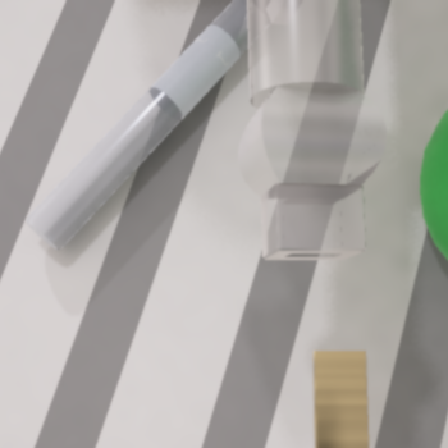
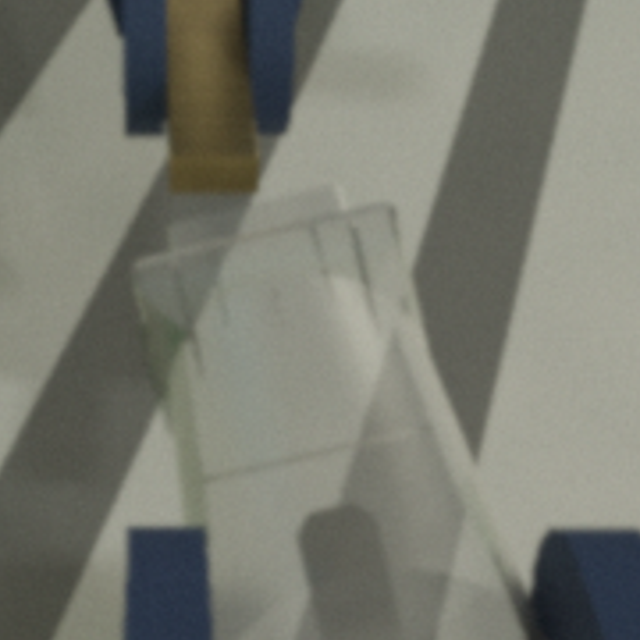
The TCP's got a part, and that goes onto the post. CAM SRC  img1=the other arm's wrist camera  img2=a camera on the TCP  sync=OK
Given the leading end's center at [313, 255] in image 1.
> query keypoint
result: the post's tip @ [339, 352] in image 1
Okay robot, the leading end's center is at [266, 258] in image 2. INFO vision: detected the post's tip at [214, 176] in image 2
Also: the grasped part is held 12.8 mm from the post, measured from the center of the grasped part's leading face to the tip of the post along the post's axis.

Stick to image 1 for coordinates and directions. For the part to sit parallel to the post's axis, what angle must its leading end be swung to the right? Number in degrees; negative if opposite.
-1
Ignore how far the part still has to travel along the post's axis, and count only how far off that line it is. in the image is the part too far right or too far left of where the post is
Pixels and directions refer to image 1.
too far left
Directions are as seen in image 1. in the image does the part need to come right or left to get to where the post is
right
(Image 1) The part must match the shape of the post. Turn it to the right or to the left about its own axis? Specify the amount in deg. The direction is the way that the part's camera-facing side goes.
left, 14°
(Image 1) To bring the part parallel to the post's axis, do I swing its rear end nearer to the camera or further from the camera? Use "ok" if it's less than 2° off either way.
further
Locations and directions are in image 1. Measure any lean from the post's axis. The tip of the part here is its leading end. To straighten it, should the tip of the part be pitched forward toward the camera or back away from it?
The tip should be pitched forward toward the camera.
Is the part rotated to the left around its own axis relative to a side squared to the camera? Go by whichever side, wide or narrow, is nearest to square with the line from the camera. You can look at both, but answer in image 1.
no
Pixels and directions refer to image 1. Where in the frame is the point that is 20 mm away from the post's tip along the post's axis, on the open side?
[335, 204]
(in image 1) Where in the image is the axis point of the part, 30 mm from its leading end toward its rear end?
[304, 32]
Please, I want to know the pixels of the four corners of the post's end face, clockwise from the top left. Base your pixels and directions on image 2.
[169, 158], [259, 158], [258, 194], [169, 194]
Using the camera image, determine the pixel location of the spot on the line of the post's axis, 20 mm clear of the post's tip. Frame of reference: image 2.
[224, 317]
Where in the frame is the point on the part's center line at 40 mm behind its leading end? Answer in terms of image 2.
[339, 540]
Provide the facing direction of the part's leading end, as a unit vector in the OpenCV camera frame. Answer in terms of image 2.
[-0.01, -0.28, 0.96]
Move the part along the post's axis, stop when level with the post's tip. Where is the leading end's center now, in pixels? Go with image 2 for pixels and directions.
[256, 172]
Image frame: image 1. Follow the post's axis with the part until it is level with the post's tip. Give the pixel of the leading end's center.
[315, 352]
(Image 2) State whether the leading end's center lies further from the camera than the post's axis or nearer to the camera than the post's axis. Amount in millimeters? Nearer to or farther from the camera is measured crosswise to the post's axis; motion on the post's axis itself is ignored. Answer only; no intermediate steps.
0.0 mm
